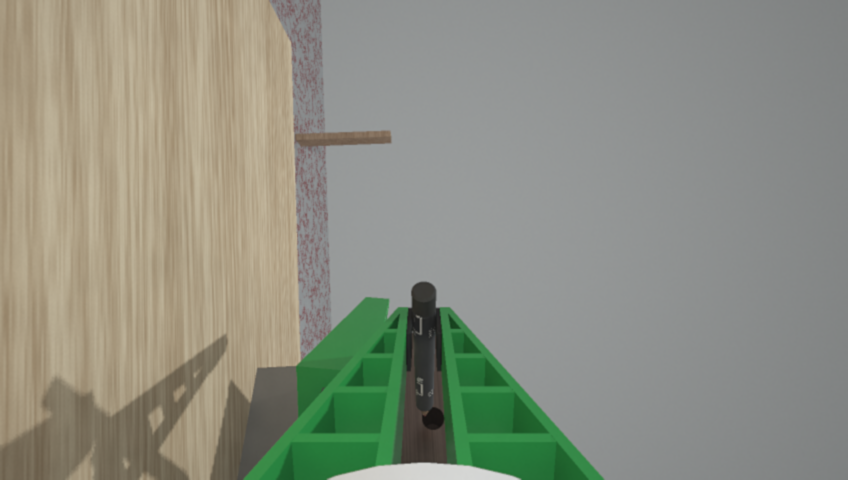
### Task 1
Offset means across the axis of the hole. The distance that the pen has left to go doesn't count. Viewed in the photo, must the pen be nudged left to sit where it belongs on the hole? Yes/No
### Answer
No

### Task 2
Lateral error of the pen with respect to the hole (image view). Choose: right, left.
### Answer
Left

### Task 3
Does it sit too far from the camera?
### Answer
No.

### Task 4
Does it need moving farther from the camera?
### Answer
Yes.

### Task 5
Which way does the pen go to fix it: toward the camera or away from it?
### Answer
Away from the camera, 2.3 mm.

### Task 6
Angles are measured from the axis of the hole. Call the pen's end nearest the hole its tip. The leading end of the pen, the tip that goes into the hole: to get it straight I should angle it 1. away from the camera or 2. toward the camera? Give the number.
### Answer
1

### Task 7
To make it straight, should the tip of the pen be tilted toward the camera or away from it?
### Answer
The tip should be tilted 3° away from the camera.

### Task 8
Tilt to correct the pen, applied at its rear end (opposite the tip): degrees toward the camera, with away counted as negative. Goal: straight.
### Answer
3°
